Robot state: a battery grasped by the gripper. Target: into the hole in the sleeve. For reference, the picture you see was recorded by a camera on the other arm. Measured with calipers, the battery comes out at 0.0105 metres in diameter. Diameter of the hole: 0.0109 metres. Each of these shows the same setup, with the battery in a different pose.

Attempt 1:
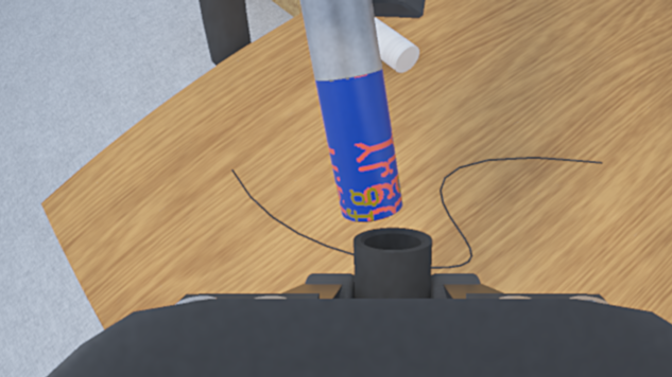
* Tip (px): (372, 210)
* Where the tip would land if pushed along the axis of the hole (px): (373, 253)
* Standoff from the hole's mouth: 7.9 mm

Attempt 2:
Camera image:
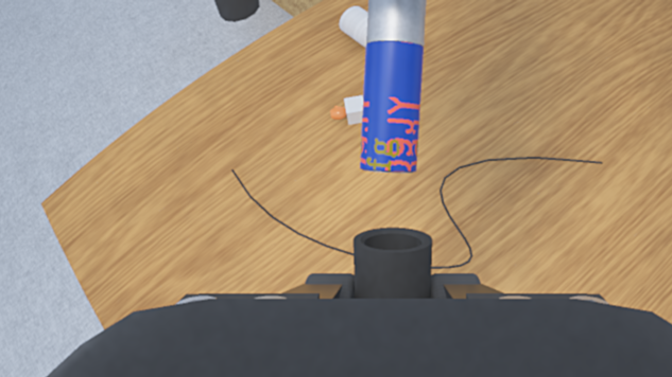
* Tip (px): (388, 171)
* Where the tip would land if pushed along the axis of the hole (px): (388, 235)
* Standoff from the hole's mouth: 12.7 mm

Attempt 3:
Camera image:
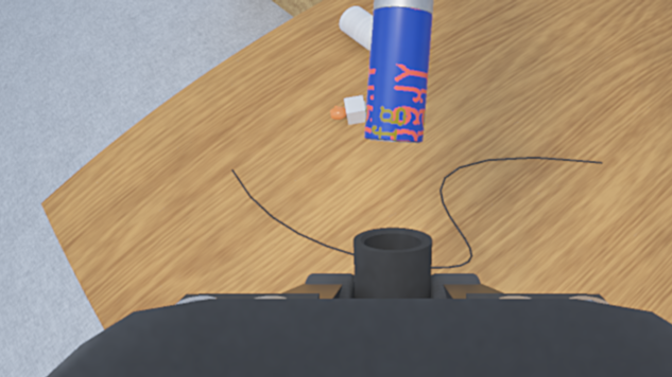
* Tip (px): (393, 141)
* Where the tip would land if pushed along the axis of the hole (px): (393, 239)
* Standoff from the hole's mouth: 18.6 mm

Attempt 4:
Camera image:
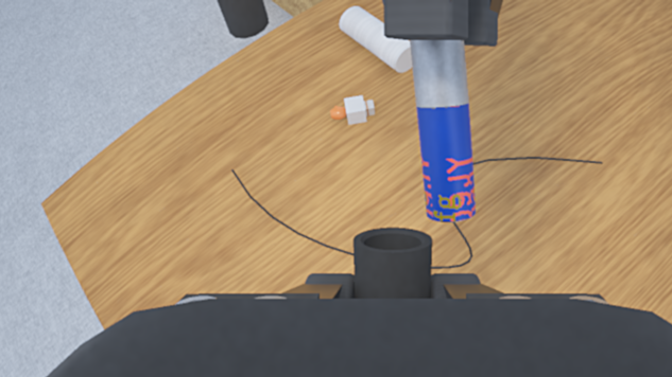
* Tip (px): (451, 215)
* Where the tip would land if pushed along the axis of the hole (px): (450, 220)
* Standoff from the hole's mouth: 1.1 mm
